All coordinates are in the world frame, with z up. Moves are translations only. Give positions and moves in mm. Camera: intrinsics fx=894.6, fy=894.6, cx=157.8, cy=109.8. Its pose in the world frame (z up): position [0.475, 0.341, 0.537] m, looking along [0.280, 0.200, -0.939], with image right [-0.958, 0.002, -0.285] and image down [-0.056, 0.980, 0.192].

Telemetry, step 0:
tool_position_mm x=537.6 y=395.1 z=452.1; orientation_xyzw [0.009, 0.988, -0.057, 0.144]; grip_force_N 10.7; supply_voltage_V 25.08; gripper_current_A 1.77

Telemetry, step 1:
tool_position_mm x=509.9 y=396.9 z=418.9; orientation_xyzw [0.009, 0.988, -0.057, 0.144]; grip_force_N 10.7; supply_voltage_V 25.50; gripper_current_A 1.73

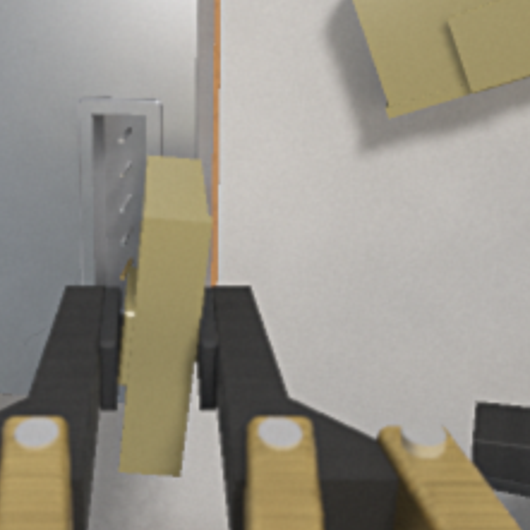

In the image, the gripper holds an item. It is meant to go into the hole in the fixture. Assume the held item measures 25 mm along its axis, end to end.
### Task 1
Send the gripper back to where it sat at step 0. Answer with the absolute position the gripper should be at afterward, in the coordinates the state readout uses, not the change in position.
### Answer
x=537.6 y=395.1 z=452.1
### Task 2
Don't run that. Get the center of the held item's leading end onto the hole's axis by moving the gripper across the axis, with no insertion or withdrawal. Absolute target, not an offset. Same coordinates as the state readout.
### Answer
x=517.3 y=391.8 z=420.0
